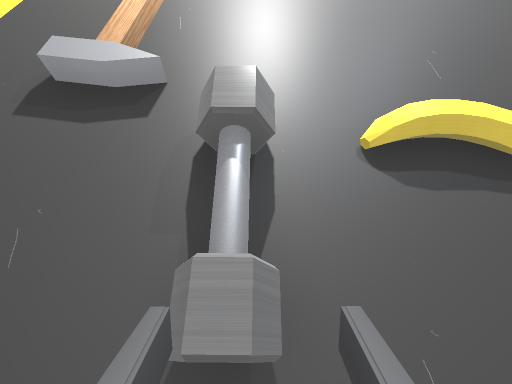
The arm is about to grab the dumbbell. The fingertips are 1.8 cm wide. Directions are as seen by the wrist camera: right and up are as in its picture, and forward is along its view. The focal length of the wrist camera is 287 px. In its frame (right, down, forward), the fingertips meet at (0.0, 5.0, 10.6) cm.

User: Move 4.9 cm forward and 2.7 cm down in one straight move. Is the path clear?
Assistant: No.

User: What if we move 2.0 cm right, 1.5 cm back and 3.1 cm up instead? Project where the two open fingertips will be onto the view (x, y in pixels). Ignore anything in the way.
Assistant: (219, 252) and (414, 251)

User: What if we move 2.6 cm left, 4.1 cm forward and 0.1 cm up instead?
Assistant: (143, 289) and (265, 288)
